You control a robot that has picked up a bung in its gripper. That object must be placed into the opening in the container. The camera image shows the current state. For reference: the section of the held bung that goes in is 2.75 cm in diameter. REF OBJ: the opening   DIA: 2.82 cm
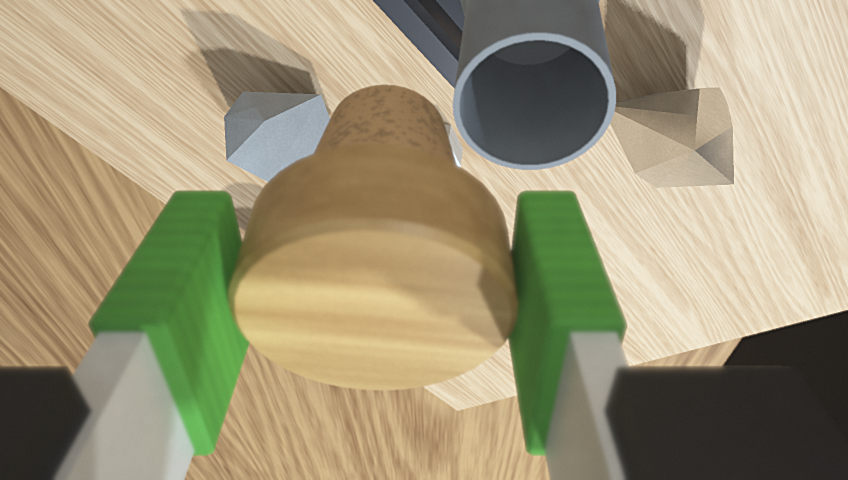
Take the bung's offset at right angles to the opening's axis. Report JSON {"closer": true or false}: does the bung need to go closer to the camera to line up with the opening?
{"closer": true}

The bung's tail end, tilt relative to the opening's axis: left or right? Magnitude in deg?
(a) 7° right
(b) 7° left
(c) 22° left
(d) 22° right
a

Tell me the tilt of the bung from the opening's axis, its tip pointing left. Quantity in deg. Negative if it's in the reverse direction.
7

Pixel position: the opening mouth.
(532, 108)

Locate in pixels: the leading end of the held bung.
(387, 135)

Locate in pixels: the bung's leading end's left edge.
(329, 133)

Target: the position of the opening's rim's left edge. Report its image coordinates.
(459, 100)

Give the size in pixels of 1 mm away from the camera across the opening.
4.5

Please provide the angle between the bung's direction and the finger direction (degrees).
11°

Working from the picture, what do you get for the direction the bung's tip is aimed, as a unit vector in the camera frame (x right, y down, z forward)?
[0.00, -0.74, 0.68]

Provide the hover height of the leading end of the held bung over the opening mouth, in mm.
11 mm

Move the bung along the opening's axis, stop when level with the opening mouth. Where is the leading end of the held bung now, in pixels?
(396, 99)

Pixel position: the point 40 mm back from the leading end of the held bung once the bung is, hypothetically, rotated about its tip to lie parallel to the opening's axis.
(340, 314)
